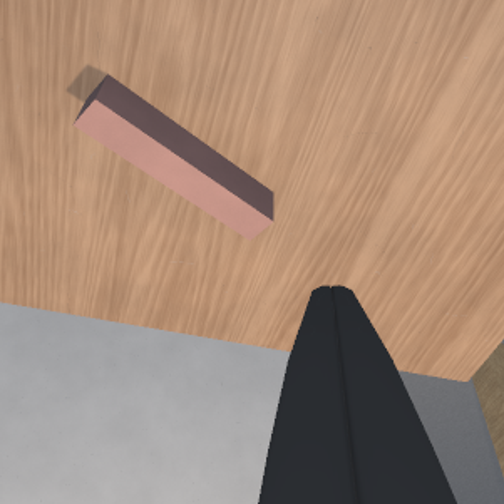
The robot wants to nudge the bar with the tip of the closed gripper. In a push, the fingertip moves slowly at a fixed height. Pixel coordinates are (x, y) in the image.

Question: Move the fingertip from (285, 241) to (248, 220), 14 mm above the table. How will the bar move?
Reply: It slides along with almost no turn.
